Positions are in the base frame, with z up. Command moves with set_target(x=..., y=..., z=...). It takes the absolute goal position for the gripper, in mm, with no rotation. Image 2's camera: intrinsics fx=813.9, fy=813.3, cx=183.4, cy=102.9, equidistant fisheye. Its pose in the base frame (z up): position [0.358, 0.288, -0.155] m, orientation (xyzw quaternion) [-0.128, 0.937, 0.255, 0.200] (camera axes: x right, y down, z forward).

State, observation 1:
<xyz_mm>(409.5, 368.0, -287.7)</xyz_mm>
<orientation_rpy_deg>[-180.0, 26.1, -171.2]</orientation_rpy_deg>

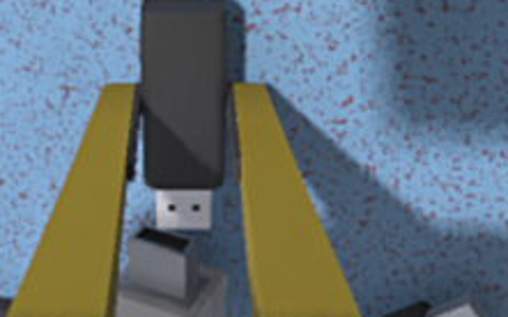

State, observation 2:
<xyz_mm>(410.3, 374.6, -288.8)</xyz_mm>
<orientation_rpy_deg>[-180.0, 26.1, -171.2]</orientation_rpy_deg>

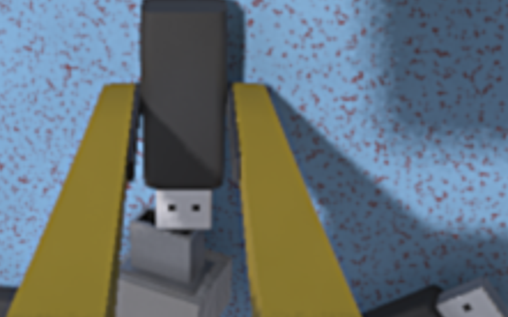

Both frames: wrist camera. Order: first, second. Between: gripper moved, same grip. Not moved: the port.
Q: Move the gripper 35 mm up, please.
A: set_target(x=410.3, y=374.6, z=-253.8)
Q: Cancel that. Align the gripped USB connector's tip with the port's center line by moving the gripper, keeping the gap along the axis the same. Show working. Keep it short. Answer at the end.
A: Now at (410.3, 374.6, -288.8)
Move by (4.4, 0.7, -0.4)
x: 410.3 + 4.4 = 414.7
y: 374.6 + 0.7 = 375.3
z: -288.8 - 0.4 = -289.2
Answer: set_target(x=414.7, y=375.3, z=-289.2)
